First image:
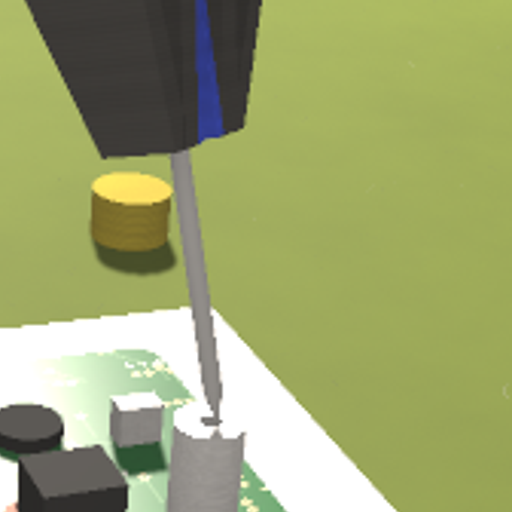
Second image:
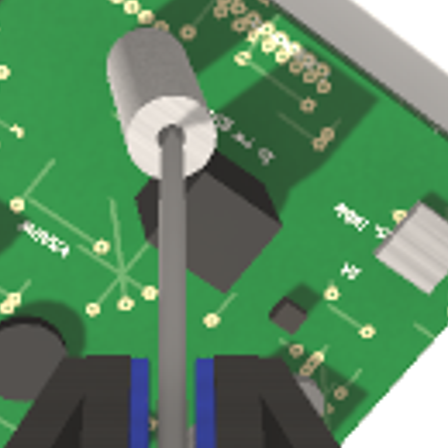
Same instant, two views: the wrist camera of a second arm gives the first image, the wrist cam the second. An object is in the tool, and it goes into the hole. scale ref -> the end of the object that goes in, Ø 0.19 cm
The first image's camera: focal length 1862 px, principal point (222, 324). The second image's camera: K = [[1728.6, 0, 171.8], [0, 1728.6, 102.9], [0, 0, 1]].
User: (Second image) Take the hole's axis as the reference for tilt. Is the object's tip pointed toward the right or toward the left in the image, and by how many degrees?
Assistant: Toward the right, 12°
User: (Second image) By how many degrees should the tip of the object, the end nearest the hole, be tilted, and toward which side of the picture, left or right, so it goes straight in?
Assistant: 12° to the left
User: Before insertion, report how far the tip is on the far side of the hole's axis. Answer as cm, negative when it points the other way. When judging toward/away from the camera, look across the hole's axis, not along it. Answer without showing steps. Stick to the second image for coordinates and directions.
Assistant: -0.07
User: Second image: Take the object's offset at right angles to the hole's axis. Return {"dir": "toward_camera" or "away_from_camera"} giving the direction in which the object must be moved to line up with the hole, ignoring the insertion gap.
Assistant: {"dir": "away_from_camera"}
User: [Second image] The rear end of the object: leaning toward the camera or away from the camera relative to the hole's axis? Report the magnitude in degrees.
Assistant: 15° away
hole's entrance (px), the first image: (210, 420)
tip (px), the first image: (217, 421)
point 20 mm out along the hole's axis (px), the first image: (229, 223)
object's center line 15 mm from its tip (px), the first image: (194, 263)
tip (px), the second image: (172, 130)
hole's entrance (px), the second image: (171, 138)
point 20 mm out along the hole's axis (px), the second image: (211, 253)
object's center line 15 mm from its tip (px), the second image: (172, 270)
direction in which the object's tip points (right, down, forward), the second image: [0.00, -0.63, 0.78]
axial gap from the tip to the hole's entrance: 0.02 cm
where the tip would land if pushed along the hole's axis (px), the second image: (171, 129)
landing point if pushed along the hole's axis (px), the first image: (216, 422)
